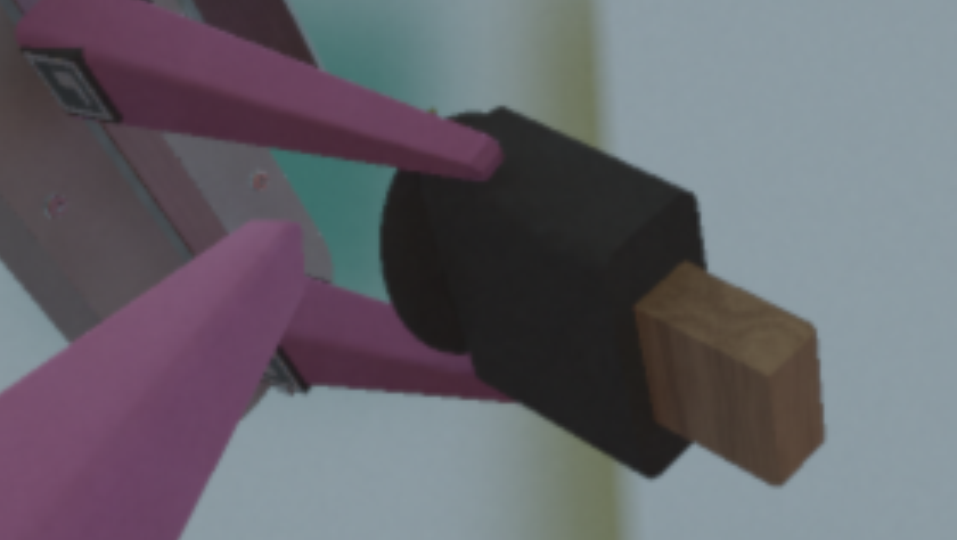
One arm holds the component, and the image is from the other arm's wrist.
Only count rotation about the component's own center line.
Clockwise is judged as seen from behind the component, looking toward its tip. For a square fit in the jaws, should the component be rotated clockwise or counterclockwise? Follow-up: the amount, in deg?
clockwise, 7.9°

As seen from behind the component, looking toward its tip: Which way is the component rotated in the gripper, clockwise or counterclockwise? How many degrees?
counterclockwise, 7.9°

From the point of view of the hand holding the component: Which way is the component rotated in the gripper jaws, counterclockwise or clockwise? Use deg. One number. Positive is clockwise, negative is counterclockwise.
-7.9

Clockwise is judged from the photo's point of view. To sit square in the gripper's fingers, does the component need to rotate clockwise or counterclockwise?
counterclockwise
